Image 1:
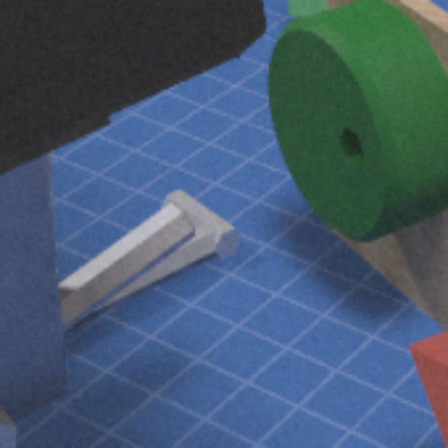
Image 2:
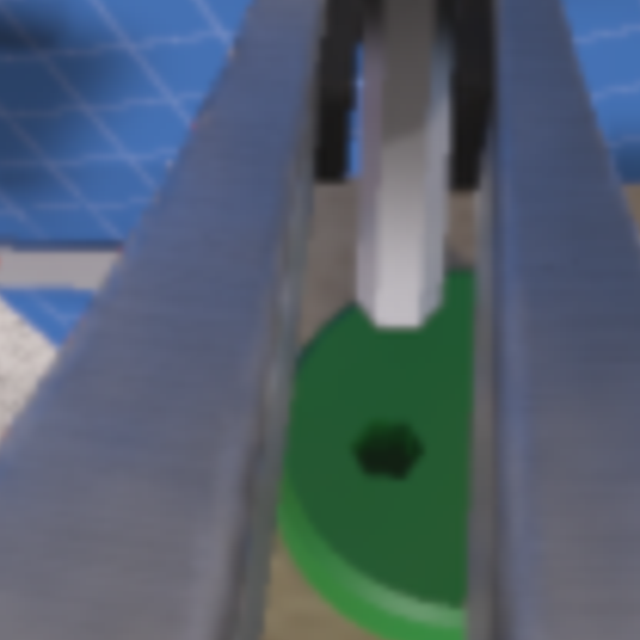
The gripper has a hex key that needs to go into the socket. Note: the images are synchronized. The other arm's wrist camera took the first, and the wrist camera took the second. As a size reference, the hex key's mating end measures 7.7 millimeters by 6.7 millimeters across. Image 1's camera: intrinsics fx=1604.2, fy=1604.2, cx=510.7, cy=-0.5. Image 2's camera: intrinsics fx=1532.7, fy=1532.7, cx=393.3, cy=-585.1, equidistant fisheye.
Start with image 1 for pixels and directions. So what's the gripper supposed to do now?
Tilt the hex key's rear end 16° toward the top of the picture and 11° to the near side, pivoting on its tip. Shift the hex key 0.002 m toward the top of the picture and 0.001 m to the near side. Then slide it straight in.
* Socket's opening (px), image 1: (351, 146)
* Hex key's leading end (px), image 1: (185, 218)
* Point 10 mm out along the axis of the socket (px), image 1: (308, 163)
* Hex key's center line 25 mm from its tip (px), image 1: (69, 302)
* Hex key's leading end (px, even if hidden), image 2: (398, 304)
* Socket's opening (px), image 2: (387, 448)
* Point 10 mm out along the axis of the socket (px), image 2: (390, 419)
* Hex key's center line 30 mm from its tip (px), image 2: (408, 57)
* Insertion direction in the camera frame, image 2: [-0.03, 0.85, 0.52]
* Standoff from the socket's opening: 0.036 m
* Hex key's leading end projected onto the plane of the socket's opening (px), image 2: (386, 433)
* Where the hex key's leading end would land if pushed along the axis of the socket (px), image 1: (352, 155)
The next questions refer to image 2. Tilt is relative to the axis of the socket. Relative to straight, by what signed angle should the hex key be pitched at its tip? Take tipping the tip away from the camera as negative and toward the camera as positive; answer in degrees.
-19°
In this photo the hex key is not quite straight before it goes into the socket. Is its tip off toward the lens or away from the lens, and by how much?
Toward the lens, 19°
